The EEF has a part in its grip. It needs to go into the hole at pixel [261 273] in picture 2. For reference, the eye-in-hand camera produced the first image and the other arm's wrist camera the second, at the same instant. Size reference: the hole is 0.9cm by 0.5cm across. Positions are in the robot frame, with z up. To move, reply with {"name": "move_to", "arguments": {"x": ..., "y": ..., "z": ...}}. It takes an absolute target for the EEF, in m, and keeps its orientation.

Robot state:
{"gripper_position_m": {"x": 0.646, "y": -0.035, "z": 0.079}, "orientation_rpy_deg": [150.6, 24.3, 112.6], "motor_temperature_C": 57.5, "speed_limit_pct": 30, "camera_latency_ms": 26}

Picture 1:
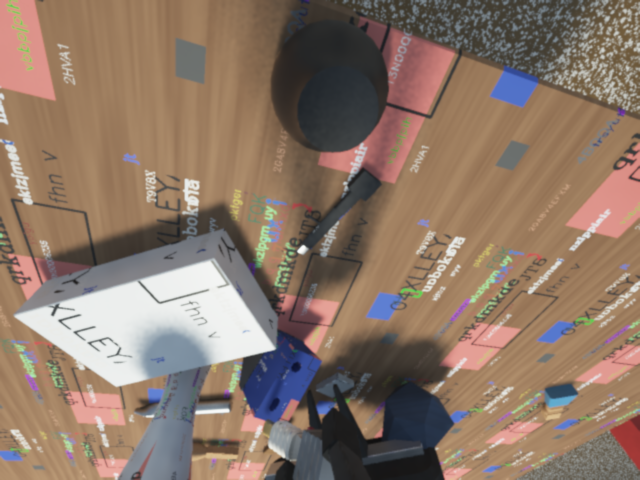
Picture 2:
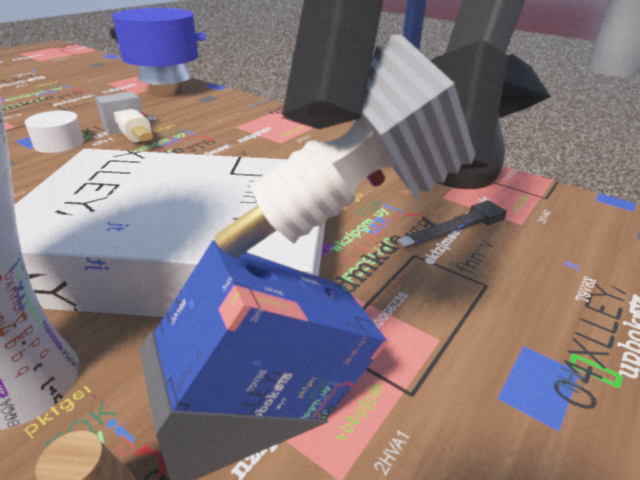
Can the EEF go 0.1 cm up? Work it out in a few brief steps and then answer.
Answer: Now at {"x": 0.646, "y": -0.035, "z": 0.079}
Move by {"x": 0.000, "y": 0.000, "z": 0.001}
x: 0.646 + 0.000 = 0.646
y: -0.035 + 0.000 = -0.035
z: 0.079 + 0.001 = 0.080
Answer: {"name": "move_to", "arguments": {"x": 0.646, "y": -0.035, "z": 0.080}}
